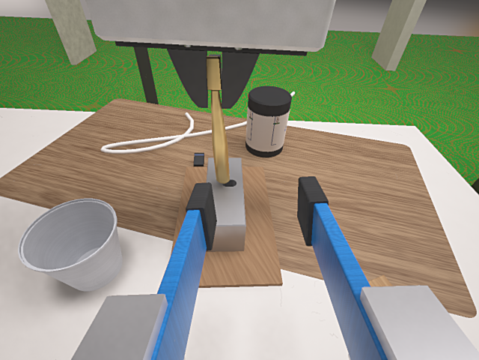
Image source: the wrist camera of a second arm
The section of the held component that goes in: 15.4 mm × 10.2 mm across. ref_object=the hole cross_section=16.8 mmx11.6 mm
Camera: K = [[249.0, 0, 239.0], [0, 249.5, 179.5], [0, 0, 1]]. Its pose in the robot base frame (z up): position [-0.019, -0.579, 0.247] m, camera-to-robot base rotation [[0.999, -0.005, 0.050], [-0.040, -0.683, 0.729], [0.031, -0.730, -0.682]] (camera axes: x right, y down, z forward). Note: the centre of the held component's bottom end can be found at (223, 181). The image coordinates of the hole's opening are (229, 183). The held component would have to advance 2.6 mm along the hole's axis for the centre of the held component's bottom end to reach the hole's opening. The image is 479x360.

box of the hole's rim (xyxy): [221, 179, 236, 186]
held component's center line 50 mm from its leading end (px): (220, 145)
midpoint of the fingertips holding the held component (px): (214, 107)
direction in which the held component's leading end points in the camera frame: [0.02, 0.71, 0.70]
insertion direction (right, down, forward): [-0.03, 0.73, 0.68]
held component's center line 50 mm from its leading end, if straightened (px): (222, 144)
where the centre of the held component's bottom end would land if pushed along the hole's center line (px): (223, 183)
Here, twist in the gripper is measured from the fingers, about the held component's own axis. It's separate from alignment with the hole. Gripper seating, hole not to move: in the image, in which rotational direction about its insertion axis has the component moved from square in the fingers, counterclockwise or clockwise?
Clockwise
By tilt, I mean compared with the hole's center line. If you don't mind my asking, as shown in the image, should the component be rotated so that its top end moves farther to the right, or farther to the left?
Its top end should move 3° farther to the right.
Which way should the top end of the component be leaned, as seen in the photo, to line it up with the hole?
Right
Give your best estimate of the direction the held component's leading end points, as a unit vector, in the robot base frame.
[0.05, 0.02, -1.00]
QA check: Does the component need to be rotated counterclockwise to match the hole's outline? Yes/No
Yes
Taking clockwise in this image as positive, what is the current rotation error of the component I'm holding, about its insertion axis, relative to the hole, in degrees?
+10°
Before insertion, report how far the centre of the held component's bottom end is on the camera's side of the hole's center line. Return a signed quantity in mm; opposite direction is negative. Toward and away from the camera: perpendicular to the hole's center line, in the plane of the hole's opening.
+0.2
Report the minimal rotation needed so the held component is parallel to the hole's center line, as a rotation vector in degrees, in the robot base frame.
[-1, 3, 0]
